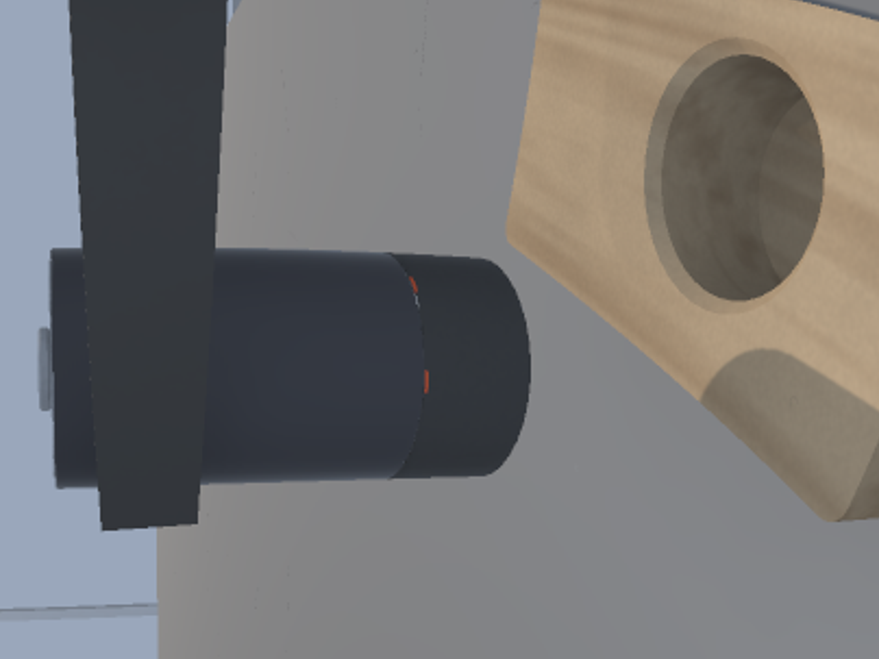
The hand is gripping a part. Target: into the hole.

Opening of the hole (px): (725,174)
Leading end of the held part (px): (478,367)
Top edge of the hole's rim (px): (722,52)
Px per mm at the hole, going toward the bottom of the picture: 8.8
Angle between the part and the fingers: 86 degrees
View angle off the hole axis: 48 degrees
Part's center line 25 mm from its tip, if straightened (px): (277,365)
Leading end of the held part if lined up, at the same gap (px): (559,146)
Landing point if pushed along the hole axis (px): (631,371)

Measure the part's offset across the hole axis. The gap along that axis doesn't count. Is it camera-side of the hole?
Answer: No.

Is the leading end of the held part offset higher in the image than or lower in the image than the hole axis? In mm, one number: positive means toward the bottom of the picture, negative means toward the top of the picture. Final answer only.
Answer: 24.9

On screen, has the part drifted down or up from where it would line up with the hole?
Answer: Down
